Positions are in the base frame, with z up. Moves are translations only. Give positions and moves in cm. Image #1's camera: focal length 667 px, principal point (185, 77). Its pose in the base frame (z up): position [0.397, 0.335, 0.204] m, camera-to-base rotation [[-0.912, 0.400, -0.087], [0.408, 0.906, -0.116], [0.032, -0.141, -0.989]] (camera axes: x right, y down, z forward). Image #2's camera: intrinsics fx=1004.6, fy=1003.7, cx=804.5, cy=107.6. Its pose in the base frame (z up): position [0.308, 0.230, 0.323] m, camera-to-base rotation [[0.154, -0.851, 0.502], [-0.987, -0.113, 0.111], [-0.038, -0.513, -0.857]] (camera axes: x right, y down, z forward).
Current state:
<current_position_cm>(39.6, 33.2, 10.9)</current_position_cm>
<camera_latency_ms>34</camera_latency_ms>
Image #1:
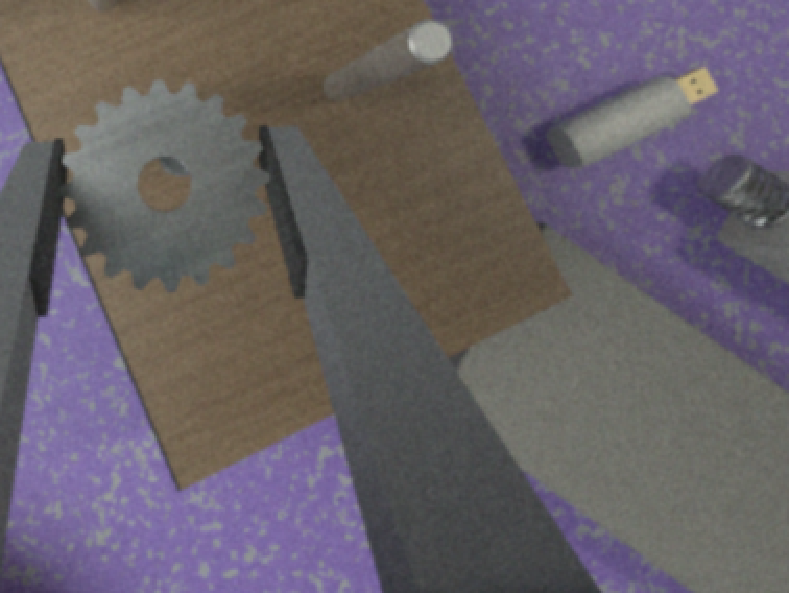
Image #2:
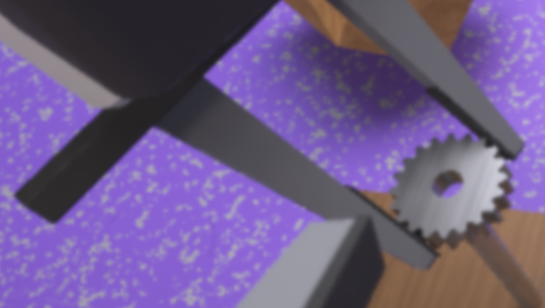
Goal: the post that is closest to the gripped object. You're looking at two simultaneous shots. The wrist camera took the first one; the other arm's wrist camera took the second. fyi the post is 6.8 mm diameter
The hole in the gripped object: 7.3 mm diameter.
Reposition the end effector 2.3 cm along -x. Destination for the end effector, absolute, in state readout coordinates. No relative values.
(37.3, 33.2, 10.9)
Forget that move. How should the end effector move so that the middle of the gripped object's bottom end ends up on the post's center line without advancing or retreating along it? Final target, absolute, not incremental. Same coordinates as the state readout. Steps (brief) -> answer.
Now at (39.6, 33.2, 10.9)
Move by (-0.4, -0.3, 0.0)
x: 39.6 - 0.4 = 39.2
y: 33.2 - 0.3 = 32.9
z: 10.9 + 0.0 = 10.9
Answer: (39.2, 32.9, 10.9)
